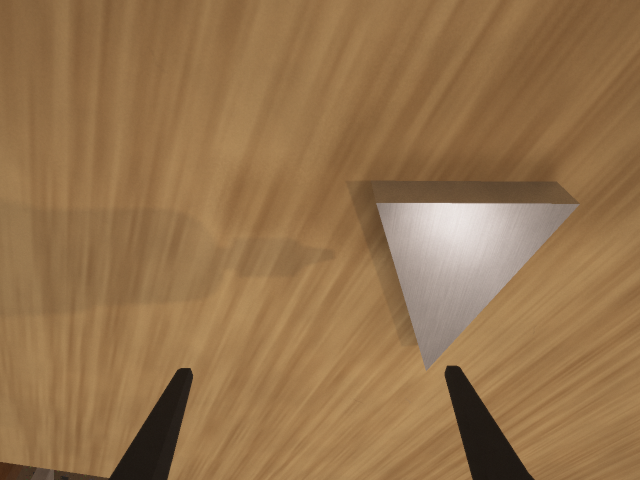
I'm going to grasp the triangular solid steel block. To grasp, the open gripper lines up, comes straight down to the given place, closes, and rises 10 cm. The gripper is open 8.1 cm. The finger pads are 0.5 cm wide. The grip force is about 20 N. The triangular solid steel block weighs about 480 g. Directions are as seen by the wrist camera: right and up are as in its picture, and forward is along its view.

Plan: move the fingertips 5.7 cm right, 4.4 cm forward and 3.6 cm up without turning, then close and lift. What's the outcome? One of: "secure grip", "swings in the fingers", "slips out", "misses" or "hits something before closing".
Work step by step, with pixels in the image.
Open fingertips: (357, 254) and (543, 252)
Their height above the table: 0.4 cm
Way in: clear.
The fingers overlap it by 1.2 cm from their tips.
Width at the pads: 5.1 cm
Once gripped, the pads press on it about 20° from head-on.
Weight: about 480 g
Center of mass: (450, 261), 0.2 cm horizontally from the middle of where it's gripped
The pads can hold that.
Answer: secure grip

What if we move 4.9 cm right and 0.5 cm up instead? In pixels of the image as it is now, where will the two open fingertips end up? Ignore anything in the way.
(345, 355) and (598, 352)

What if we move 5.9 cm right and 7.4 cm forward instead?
(354, 321) and (511, 320)
